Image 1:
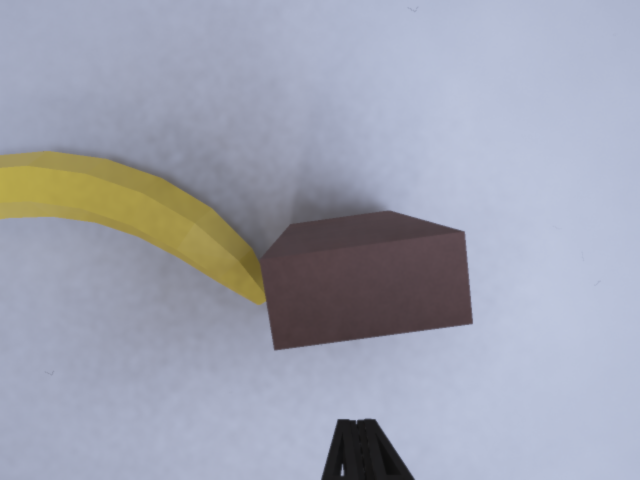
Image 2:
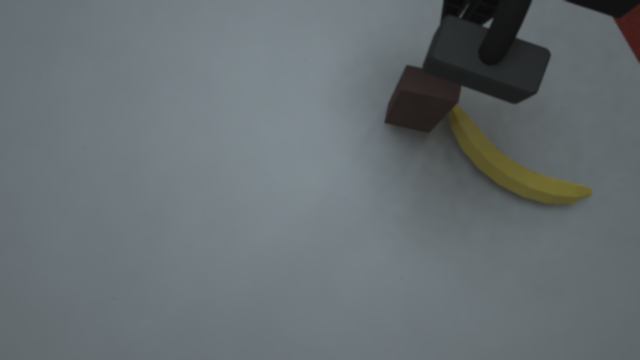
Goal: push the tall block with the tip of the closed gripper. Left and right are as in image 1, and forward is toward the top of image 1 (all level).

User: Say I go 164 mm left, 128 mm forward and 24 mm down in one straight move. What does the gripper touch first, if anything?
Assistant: Nothing
